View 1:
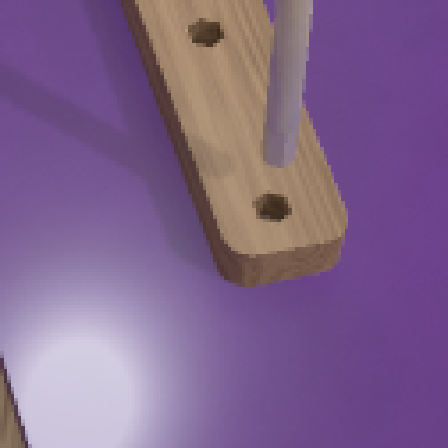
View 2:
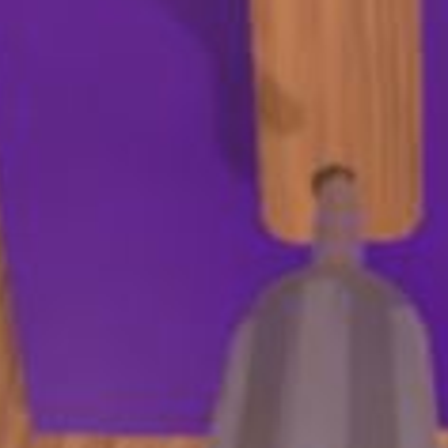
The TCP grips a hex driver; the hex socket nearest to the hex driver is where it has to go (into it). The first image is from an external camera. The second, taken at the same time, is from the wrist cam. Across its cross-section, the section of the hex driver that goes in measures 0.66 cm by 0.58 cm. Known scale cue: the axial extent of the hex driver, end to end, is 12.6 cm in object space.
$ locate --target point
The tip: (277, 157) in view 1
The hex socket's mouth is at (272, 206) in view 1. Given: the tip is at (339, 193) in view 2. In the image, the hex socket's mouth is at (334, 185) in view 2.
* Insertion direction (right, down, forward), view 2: [0.00, -0.26, 0.97]
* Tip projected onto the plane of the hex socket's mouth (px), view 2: (339, 164)
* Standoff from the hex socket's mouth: 10.6 mm

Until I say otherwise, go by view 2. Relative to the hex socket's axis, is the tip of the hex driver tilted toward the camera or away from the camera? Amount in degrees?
Away, 7°
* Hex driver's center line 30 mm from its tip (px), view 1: (290, 42)
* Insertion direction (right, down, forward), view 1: [-0.04, 0.55, 0.83]
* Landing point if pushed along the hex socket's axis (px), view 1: (270, 190)

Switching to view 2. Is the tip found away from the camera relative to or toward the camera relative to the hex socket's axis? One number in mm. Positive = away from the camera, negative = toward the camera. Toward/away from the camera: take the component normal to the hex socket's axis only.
-3.7

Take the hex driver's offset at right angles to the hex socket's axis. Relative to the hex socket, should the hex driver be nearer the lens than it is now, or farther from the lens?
Farther
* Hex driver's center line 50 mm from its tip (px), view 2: (333, 332)
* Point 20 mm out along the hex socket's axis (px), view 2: (334, 245)

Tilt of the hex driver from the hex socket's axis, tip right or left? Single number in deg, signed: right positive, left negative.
1
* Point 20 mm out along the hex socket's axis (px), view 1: (285, 143)

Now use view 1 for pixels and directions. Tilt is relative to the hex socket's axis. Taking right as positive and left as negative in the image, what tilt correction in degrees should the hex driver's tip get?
-4°

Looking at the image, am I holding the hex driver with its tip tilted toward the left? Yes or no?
No
